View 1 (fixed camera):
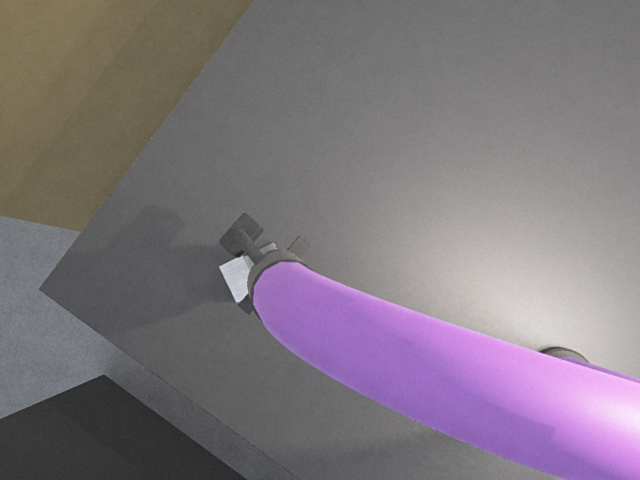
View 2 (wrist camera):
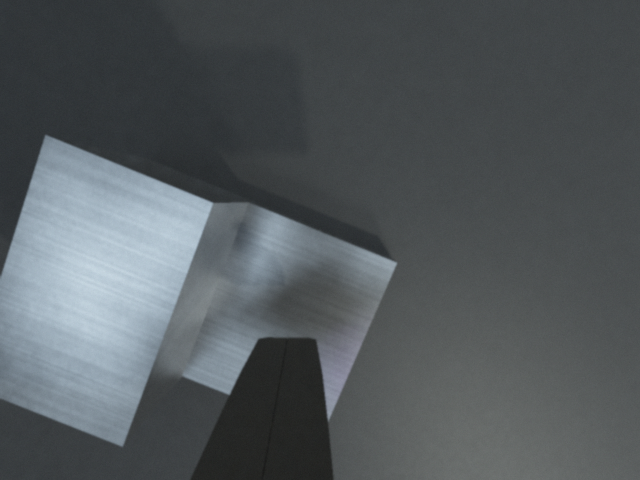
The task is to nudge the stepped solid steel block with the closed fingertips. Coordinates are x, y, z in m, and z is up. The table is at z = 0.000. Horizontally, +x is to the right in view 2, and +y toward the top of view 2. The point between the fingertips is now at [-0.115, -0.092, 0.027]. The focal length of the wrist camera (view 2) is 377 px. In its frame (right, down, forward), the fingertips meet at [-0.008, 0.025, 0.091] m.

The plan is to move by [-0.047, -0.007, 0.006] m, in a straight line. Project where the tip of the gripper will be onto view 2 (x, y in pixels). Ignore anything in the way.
[82, 380]

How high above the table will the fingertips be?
0.033 m

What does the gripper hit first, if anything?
The stepped solid steel block

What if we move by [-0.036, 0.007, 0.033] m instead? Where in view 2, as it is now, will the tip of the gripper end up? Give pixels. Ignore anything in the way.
[34, 376]

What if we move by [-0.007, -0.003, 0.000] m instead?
[257, 355]

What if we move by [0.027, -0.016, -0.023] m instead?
[385, 367]
